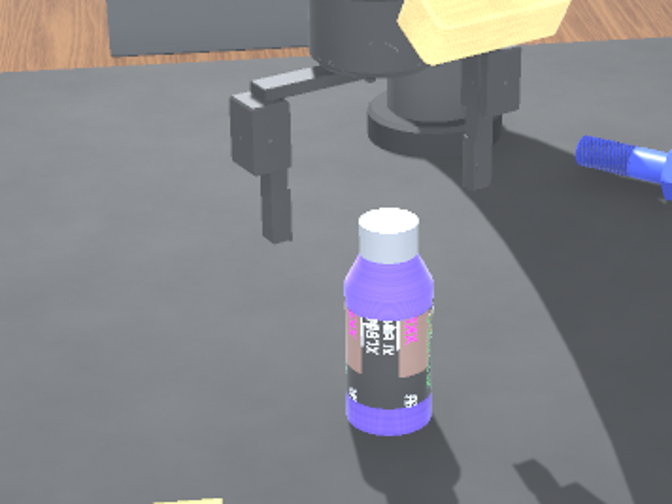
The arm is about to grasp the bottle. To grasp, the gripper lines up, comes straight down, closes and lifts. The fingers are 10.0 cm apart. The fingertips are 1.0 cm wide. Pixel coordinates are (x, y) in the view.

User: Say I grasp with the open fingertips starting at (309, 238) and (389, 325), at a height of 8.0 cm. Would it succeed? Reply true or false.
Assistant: false
